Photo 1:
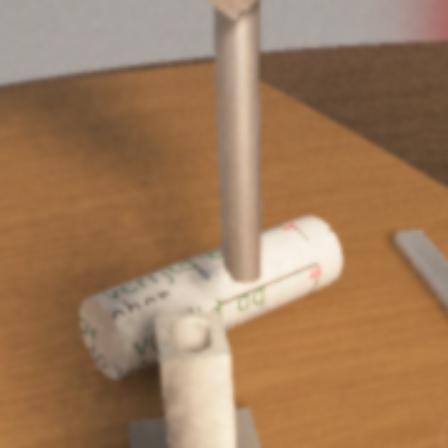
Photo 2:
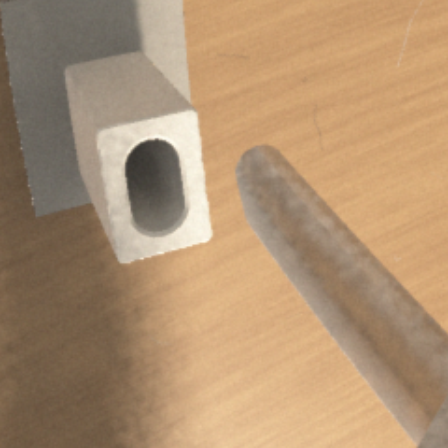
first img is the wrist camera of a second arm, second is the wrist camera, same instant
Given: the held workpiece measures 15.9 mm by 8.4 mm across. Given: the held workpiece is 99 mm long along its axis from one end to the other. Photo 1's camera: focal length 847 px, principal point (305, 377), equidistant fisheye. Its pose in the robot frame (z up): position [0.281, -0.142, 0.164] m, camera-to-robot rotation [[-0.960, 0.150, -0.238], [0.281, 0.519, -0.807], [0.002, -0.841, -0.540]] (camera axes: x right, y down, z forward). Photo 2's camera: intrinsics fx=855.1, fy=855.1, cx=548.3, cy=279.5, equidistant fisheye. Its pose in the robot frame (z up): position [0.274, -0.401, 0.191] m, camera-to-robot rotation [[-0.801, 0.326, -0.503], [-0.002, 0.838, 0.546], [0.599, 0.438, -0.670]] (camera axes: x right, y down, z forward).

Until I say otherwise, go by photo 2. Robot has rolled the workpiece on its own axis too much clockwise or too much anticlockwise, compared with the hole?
anticlockwise
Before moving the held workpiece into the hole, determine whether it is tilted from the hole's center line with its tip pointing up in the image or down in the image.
Up
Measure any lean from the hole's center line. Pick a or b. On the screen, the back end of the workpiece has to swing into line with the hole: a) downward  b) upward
b
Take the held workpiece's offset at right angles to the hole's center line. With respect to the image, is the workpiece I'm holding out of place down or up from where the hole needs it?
up
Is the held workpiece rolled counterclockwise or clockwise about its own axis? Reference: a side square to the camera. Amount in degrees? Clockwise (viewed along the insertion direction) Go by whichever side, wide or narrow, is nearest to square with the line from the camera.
Clockwise, 22.7°
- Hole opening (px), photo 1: (191, 335)
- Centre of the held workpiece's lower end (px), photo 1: (242, 269)
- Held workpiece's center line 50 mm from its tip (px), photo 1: (237, 87)
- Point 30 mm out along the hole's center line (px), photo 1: (184, 232)
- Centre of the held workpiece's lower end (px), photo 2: (264, 188)
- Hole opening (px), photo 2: (156, 187)
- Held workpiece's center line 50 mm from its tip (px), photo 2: (410, 365)
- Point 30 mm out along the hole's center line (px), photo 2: (202, 260)
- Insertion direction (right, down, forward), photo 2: [-0.60, -0.44, 0.67]
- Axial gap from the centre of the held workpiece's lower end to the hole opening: 17 mm
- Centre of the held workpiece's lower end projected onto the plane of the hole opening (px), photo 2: (232, 155)
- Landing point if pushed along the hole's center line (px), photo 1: (244, 324)
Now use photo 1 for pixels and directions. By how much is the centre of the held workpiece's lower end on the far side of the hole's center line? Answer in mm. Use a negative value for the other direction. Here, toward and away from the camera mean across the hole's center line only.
4
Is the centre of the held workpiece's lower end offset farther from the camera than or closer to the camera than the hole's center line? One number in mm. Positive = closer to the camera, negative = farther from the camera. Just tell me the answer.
-4
